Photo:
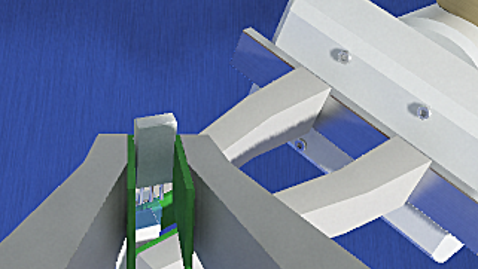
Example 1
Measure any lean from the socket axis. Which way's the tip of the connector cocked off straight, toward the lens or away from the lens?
Toward
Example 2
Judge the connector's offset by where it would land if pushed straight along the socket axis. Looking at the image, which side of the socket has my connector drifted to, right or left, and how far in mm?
Right, 4 mm
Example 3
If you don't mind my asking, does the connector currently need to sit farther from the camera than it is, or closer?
farther
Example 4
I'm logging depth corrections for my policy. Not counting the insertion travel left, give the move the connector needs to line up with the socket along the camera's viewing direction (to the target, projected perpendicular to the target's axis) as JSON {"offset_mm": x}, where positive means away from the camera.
{"offset_mm": 6}
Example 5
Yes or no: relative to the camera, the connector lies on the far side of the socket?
No
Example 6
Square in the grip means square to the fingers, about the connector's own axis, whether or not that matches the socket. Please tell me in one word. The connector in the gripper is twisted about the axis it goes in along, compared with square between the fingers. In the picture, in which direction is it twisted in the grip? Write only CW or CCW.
CCW
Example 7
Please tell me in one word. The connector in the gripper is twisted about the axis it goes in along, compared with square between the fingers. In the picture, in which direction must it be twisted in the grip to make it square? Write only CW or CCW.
CW
